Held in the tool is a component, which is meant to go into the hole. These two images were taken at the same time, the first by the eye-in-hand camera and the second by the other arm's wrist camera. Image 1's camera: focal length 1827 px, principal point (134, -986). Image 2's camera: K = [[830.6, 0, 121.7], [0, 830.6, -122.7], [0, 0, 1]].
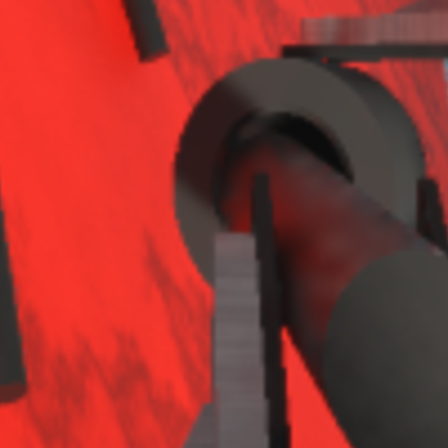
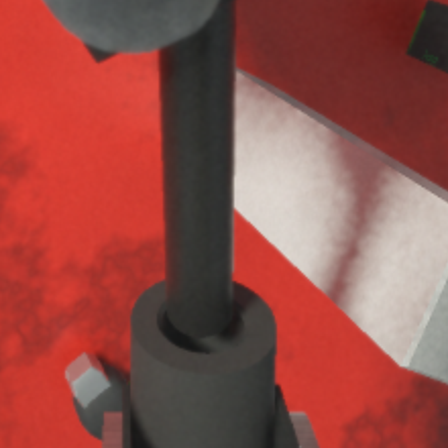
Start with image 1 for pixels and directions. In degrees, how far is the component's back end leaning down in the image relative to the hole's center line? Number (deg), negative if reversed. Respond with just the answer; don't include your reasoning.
2
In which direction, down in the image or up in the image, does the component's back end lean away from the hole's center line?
Down
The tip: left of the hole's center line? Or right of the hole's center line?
Left
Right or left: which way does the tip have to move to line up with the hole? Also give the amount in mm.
0.7 mm right
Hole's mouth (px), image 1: (282, 187)
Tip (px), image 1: (271, 193)
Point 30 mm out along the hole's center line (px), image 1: (205, 208)
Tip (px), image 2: (199, 307)
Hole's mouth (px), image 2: (203, 320)
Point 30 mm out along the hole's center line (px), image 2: (207, 74)
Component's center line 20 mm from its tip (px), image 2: (198, 174)
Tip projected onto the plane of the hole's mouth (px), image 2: (199, 315)
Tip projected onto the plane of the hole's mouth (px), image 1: (273, 192)
